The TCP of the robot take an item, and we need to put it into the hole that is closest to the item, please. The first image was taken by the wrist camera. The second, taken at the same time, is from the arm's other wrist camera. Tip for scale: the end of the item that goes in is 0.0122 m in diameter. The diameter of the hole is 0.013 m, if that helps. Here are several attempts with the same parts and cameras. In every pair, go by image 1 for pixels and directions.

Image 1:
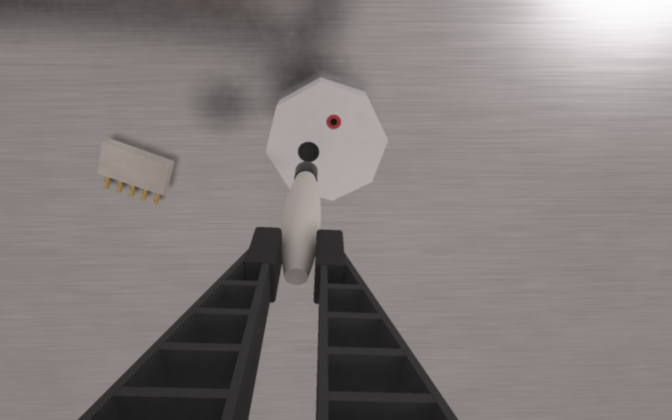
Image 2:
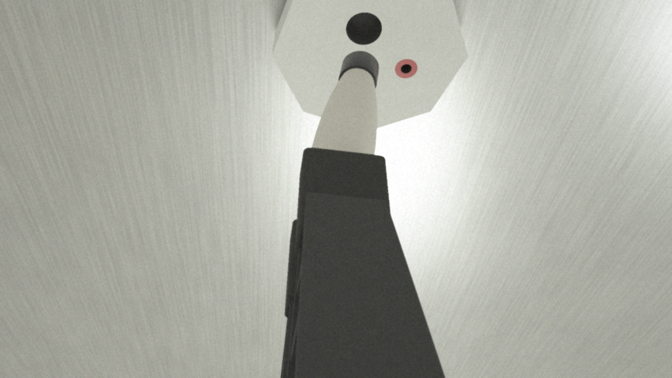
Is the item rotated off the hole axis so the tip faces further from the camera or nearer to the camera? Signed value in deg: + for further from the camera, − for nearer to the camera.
-8

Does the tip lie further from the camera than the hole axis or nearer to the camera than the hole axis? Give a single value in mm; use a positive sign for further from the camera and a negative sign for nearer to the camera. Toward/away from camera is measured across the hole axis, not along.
2

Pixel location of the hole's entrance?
(308, 152)

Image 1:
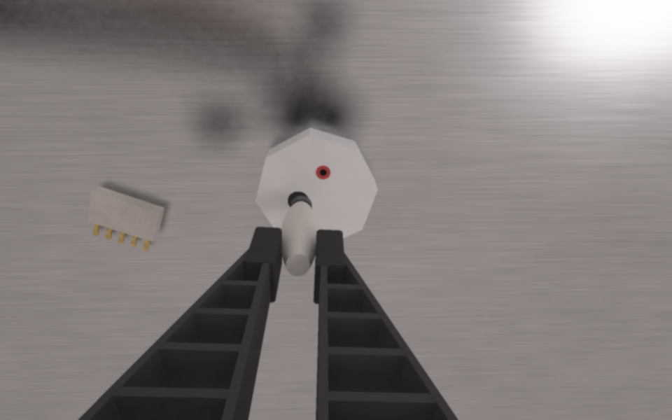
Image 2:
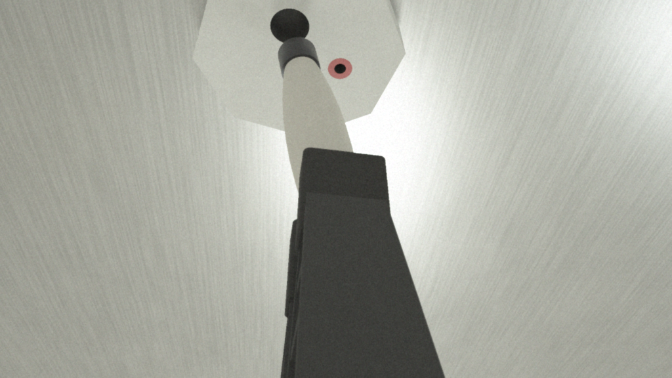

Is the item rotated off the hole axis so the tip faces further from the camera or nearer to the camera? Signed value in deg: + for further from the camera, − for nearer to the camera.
9

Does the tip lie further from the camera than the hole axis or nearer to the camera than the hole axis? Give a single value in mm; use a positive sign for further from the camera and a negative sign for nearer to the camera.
-3

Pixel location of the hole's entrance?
(298, 201)

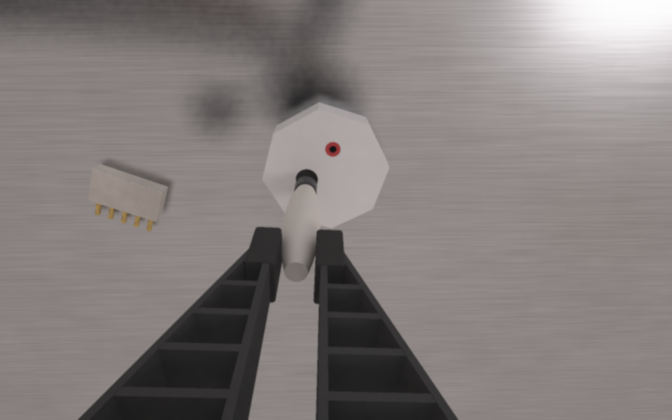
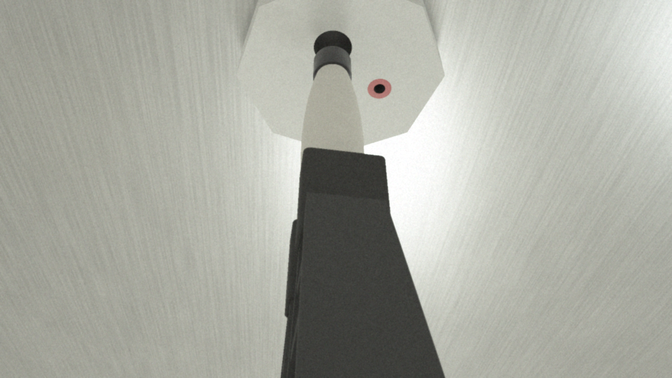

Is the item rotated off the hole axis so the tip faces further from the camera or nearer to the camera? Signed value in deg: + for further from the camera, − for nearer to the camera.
0

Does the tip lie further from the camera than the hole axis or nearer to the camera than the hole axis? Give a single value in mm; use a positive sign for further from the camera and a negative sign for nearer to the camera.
0

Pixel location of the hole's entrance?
(306, 179)

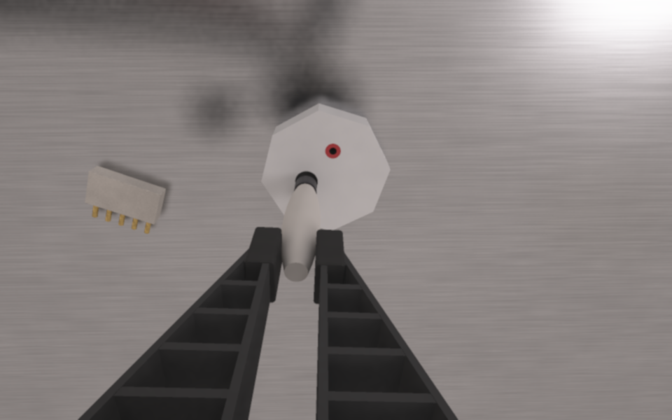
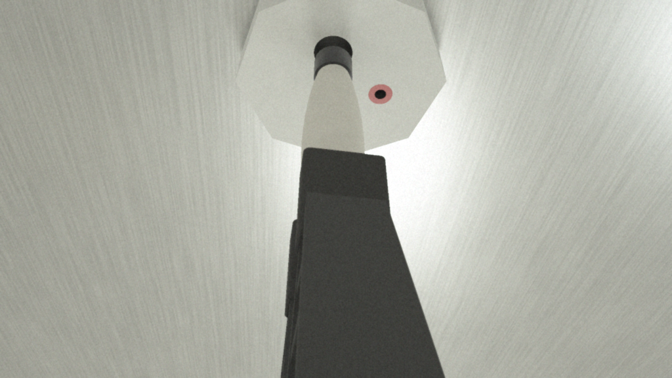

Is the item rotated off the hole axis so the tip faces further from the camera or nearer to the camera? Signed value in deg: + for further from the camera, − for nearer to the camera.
0

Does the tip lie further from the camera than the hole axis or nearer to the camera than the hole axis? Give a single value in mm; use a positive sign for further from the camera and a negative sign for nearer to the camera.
0

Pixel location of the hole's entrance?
(306, 181)

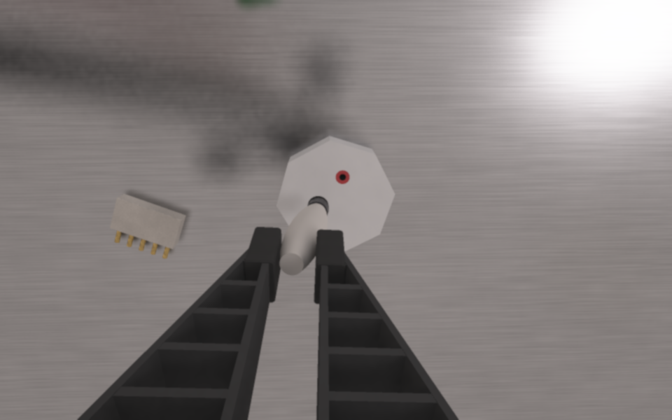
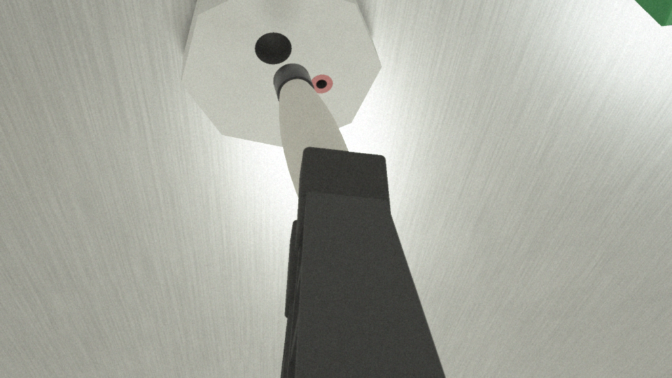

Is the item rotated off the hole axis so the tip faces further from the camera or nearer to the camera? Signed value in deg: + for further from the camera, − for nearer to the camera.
4

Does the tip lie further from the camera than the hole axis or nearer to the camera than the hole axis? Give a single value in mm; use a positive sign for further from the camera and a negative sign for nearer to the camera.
-5

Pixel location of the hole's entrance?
(318, 205)

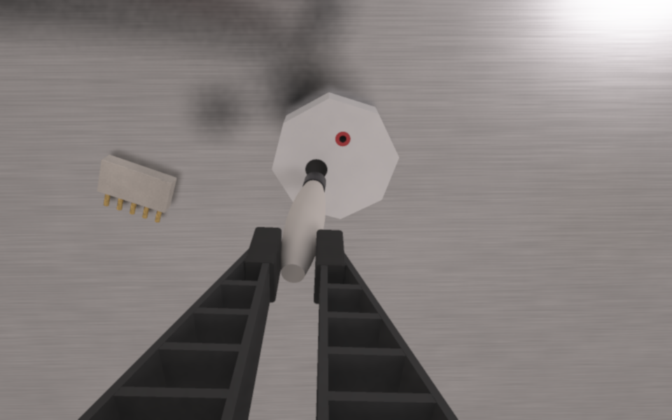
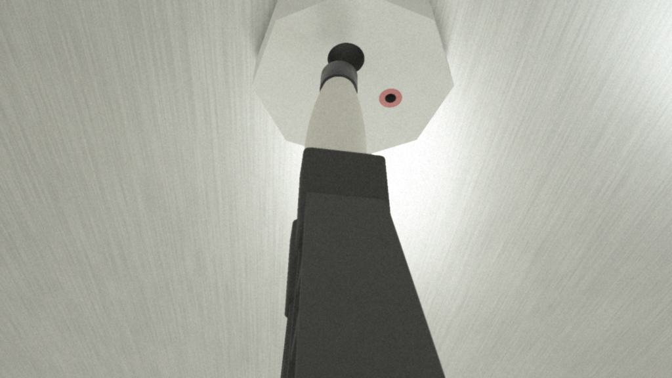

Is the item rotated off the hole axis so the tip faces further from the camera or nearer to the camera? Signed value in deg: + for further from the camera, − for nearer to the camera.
-3

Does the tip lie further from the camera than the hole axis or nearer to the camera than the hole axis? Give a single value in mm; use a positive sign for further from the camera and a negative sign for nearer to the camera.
3

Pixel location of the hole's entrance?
(316, 169)
